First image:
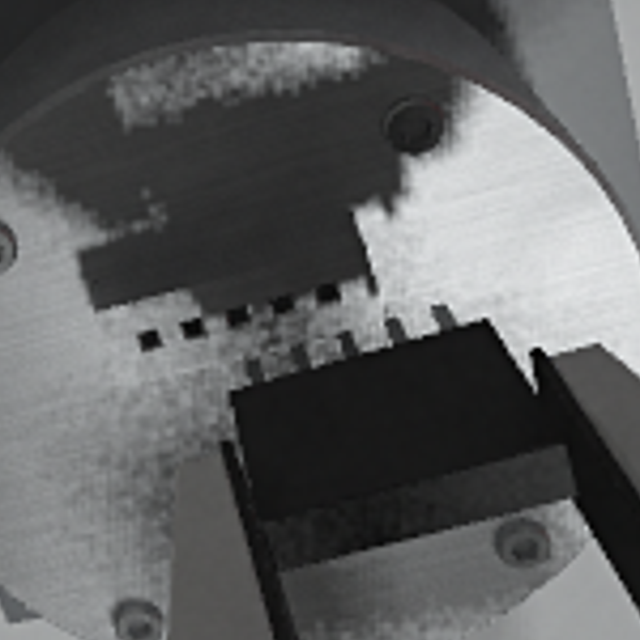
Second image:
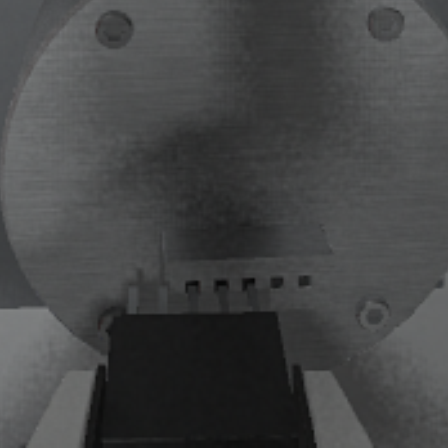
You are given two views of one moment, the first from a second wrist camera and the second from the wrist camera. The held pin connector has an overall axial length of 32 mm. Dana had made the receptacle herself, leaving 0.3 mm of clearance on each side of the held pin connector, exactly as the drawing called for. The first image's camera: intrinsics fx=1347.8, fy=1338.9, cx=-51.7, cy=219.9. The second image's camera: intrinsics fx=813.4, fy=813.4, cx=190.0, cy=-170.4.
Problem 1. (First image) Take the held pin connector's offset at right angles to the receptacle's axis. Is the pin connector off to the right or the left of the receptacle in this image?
The right
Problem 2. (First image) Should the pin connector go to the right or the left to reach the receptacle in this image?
The left
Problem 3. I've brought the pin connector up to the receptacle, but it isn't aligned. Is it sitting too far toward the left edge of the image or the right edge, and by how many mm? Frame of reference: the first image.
The right edge, 11 mm
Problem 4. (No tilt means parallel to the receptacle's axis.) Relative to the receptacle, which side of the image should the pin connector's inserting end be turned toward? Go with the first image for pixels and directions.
Right
